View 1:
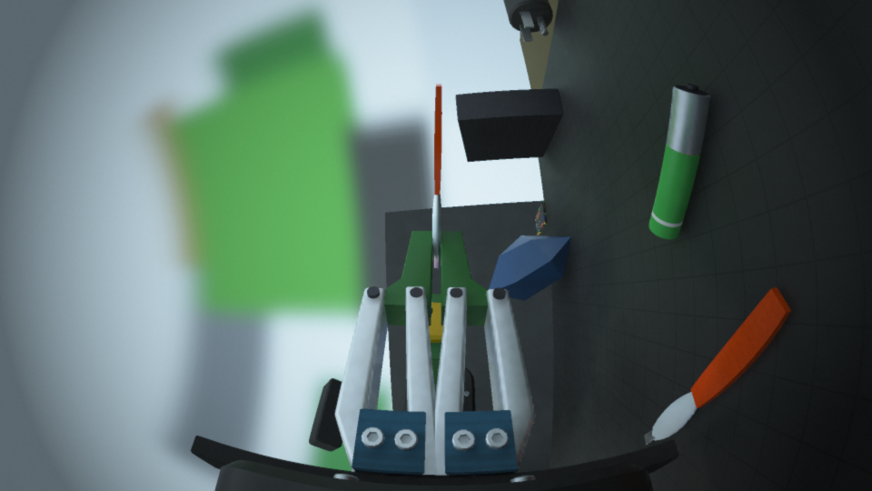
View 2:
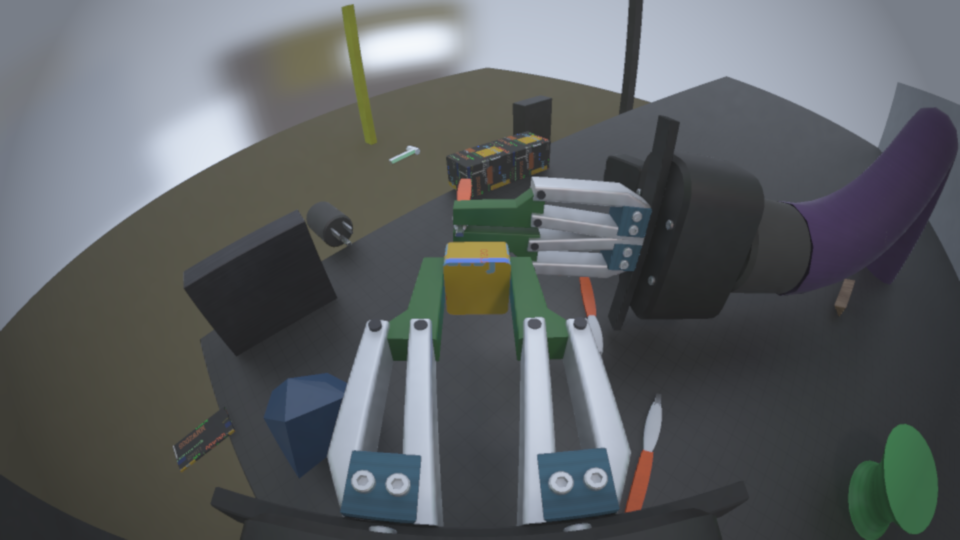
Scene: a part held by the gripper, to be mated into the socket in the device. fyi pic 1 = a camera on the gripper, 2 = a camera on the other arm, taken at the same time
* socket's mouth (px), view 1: [430, 310]
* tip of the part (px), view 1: [436, 265]
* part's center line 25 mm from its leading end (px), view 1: [437, 220]
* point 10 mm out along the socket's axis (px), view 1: [429, 297]
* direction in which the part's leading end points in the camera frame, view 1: [-0.01, 0.80, 0.60]
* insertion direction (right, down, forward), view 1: [0.03, 0.81, 0.58]
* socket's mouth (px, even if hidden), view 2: [465, 258]
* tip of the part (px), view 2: [459, 234]
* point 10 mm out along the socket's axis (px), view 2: [465, 246]
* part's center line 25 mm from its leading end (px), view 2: [461, 213]
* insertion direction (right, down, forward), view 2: [0.01, 0.60, -0.80]
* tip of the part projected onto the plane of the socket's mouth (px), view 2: [457, 266]
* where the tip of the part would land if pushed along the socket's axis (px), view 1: [438, 306]
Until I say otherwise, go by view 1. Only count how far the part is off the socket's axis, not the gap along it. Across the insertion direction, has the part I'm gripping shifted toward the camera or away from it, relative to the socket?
It has shifted away from the camera.
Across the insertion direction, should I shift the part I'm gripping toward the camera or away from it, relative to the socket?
I should shift it toward the camera.
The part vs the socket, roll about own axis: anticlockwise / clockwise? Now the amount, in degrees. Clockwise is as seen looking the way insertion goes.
Can't tell exactly from this view: somewhere between 18 degrees clockwise and 12 degrees anticlockwise. A closer look or another angle would help.
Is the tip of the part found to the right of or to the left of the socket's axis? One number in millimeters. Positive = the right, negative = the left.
4.2
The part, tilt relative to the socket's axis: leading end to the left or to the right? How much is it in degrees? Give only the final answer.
left, 2 degrees
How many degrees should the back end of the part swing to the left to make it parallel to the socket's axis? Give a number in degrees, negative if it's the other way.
2
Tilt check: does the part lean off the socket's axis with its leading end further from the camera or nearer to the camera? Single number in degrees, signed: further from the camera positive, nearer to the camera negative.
1
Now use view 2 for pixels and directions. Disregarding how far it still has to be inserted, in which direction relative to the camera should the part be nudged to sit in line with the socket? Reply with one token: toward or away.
toward
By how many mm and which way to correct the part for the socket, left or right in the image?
3.2 mm right
